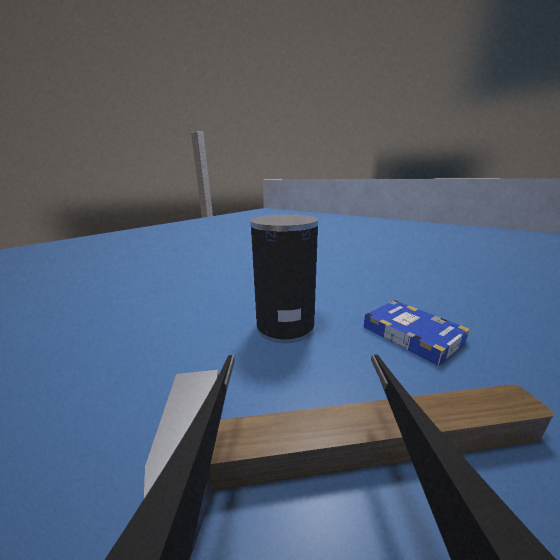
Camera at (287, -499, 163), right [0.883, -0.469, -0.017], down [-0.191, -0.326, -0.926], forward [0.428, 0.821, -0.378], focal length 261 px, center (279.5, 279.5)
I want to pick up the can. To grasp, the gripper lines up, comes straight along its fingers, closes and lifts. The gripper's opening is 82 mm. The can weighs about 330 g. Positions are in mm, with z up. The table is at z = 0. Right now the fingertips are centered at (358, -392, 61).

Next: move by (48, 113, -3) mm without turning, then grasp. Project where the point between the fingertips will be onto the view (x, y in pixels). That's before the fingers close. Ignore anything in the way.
(282, 283)

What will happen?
It's held firmly, and lifts cleanly.
